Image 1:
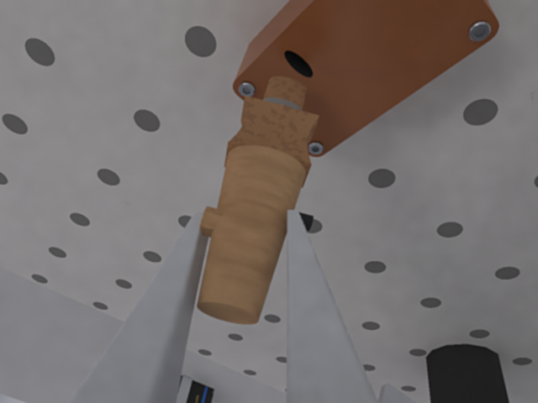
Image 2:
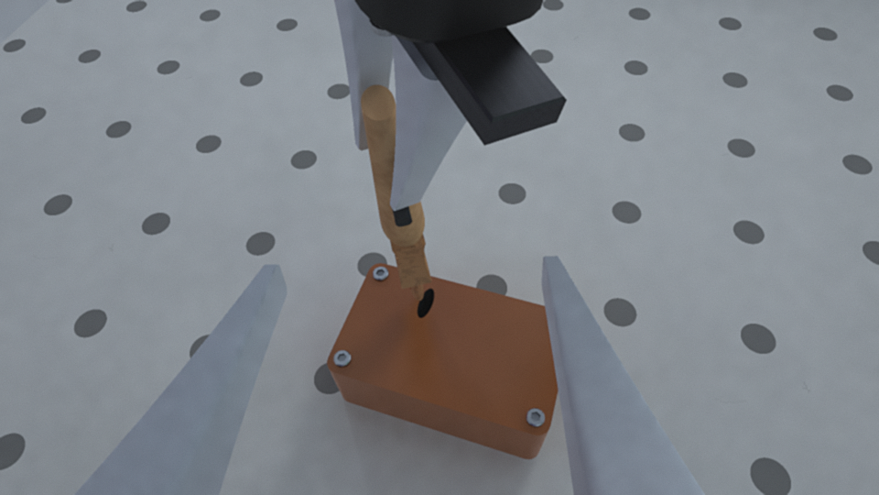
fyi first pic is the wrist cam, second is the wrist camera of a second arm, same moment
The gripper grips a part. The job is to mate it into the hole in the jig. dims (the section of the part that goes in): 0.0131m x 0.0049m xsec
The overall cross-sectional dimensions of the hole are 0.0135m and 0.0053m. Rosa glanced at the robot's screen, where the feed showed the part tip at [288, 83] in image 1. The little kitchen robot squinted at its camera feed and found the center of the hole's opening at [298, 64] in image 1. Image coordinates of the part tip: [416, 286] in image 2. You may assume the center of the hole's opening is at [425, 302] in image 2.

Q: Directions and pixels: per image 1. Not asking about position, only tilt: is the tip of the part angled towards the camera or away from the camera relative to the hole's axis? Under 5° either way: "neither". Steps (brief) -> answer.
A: Tip at [288, 83]
50 mm back along its center line: [260, 188]
If it were straight, that would be at [265, 183]
The difference has a component of 5.8 px away from the camera
At about 2.65 px/mm, that's 5.8 / 2.65 = 2.2 mm
Its back end leans asin(2.2 / 50) = 3° that way, so its tip points towards the camera
So: neither

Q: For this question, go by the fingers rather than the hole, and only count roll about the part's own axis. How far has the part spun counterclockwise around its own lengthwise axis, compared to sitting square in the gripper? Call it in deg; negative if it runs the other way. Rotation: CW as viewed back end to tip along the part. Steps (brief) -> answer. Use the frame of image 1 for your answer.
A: Across its tip, its midline runs from [271, 79] to [305, 88]
Square in the fingers, that would run from [271, 83] to [305, 84]
So it's rolled about 15° clockwise
So: -15

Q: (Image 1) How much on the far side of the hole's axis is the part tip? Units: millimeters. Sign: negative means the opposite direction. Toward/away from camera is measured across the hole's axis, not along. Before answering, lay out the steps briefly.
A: Image 1: tip at [288, 83], hole at [298, 64]
Image 2: tip at [416, 286], hole at [425, 302]
Let g be the gap along the axis, d the offset away from image 1's camera, and s the offset to the right in image 1
s ≈ -2.1 mm
In image 1 it looks 6.9 mm out along the axis: 0.48 g + 0.88 d + 0.01 s = 6.9
In image 2 it looks 6.3 mm out along the axis: 0.49 g - 0.14 d - 0.86 s = 6.3
Solving: g = 9.9 mm, d = 2.5 mm
So: 2.5

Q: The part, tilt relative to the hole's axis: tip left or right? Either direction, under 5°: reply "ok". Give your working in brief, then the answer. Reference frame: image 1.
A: Tip at [288, 83]
50 mm back along its center line: [260, 188]
If it were straight, that would be at [265, 183]
The difference has a component of 3.5 px left
At about 3.76 px/mm, that's 3.5 / 3.76 = 0.9 mm
Its back end leans asin(0.9 / 50) = 1° that way, so its tip points right
So: ok

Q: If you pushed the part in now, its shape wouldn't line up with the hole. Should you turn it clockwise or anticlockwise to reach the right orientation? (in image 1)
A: Turn it clockwise.

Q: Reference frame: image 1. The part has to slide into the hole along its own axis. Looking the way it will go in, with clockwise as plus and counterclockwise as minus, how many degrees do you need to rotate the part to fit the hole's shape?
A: +30°
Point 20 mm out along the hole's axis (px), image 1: [292, 94]
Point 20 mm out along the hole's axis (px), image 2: [423, 275]
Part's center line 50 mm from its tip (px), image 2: [398, 199]
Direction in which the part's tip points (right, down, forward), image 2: [0.08, 0.57, 0.82]
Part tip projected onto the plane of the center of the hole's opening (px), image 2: [418, 299]
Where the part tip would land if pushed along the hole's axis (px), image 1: [291, 69]
